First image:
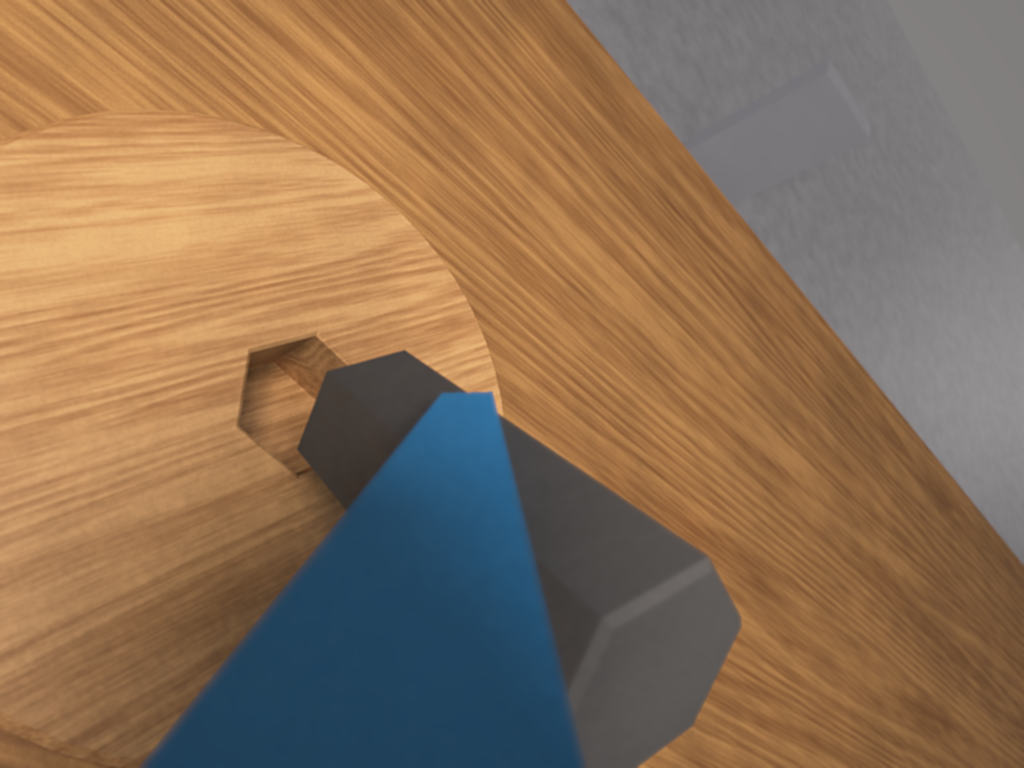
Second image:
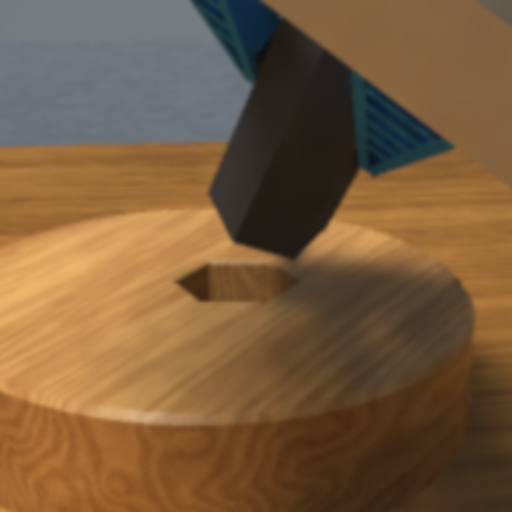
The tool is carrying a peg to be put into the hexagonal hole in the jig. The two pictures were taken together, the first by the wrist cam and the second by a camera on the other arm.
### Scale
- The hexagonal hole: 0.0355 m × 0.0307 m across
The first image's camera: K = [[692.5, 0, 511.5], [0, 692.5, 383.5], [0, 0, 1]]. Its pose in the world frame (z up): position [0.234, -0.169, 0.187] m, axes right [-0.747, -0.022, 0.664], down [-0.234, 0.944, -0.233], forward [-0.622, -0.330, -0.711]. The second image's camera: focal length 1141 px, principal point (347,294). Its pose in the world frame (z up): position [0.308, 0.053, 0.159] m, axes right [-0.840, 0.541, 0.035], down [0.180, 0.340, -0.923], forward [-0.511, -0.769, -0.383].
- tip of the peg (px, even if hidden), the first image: (373,421)
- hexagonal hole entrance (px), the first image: (309,402)
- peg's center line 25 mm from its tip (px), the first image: (427,471)
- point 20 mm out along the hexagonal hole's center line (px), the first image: (350,383)
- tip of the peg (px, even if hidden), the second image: (266,213)
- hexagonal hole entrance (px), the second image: (236,280)
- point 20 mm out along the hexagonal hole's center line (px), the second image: (235,214)
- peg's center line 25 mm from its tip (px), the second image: (296,152)
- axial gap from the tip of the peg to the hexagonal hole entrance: 21.8 mm
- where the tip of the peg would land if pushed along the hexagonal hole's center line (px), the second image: (266,286)
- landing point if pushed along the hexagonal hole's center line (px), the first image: (326,439)

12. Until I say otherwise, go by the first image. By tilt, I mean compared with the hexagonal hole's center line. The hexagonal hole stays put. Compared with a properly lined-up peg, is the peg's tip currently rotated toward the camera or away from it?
The tip is rotated 18.0° away from the camera.

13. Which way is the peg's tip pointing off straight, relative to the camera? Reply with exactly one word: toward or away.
away

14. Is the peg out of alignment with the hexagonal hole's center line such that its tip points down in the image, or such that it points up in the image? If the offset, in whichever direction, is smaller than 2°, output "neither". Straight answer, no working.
up

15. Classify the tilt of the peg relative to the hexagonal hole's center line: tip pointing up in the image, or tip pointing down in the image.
up

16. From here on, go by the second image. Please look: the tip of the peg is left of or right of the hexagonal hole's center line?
right

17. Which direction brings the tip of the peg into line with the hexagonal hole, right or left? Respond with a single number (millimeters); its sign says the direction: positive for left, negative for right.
8.6
